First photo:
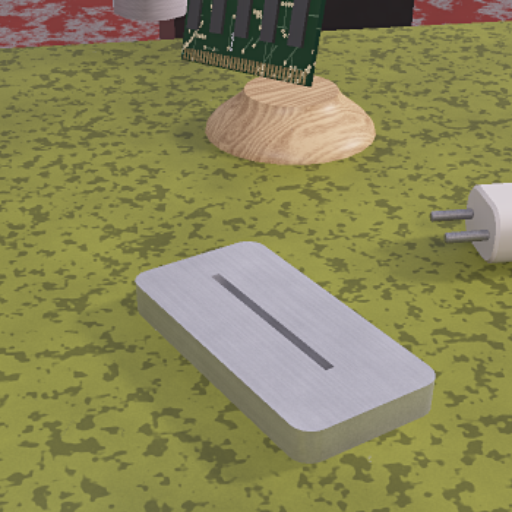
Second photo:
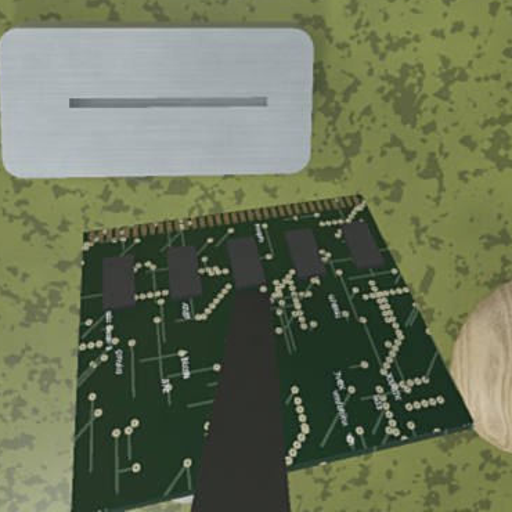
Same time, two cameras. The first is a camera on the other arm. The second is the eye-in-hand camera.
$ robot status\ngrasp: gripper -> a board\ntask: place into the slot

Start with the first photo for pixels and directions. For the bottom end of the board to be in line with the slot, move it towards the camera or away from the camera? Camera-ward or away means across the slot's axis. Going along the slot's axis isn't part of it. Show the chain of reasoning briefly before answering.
The first photo: leading end at (241, 72), slot at (268, 318)
The second photo: leading end at (229, 213), slot at (169, 102)
Let g be the gap along the axis, d the offset away from the first photo's camera, and s the offset to the right in the first photo
s ≈ -9.5 mm
In the first photo it looks 76.8 mm out along the axis: 0.84 g + 0.54 d + 0.01 s = 76.8
In the second photo it looks 21.2 mm across the axis (right is positive): 0.94 d - 0.33 s = 21.2
Solving: g = 79.2 mm, d = 19.2 mm
Answer: Towards

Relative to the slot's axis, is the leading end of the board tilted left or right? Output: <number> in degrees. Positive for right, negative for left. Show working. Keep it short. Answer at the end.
Leading end at (241, 72)
10 mm back along its center line: (245, 38)
If it were straight, that would be at (240, 39)
The difference has a component of 4.6 px right
At about 3.23 px/mm, that's 4.6 / 3.23 = 1.4 mm
Its tail end leans asin(1.4 / 10) = 8° that way, so its leading end points left
Answer: -8

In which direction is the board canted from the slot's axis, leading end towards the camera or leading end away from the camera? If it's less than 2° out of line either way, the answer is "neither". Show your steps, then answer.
Leading end at (241, 72)
10 mm back along its center line: (245, 38)
If it were straight, that would be at (240, 39)
The difference has a component of 2.9 px away from the camera
At about 1.02 px/mm, that's 2.9 / 1.02 = 2.8 mm
Its tail end leans asin(2.8 / 10) = 16° that way, so its leading end points towards the camera
Answer: Towards

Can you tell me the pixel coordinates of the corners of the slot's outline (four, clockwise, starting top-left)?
(210, 276), (219, 273), (334, 366), (325, 370)

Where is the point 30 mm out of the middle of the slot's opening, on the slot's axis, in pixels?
(269, 241)

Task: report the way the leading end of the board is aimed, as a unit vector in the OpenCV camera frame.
[-0.15, 0.91, 0.38]

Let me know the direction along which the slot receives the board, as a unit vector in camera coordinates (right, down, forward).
[-0.01, 0.77, 0.64]

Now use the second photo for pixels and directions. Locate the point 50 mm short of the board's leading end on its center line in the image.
(274, 412)

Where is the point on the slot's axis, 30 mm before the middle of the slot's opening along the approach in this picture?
(162, 132)

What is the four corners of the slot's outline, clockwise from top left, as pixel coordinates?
(69, 98), (268, 97), (267, 106), (69, 108)

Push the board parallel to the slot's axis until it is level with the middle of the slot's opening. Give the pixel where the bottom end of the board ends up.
(227, 108)

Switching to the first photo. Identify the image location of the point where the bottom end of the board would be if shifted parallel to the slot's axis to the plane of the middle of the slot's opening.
(242, 290)

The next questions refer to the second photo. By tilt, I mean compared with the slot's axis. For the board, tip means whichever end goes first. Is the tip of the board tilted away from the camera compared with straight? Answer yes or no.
no
